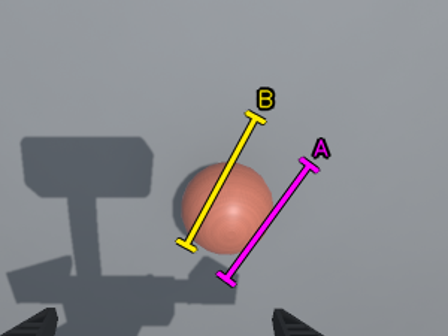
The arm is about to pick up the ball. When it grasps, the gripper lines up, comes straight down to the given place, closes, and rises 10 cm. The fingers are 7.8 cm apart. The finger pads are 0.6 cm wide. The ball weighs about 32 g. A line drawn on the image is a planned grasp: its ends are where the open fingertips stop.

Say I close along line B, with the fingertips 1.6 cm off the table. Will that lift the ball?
Yes.
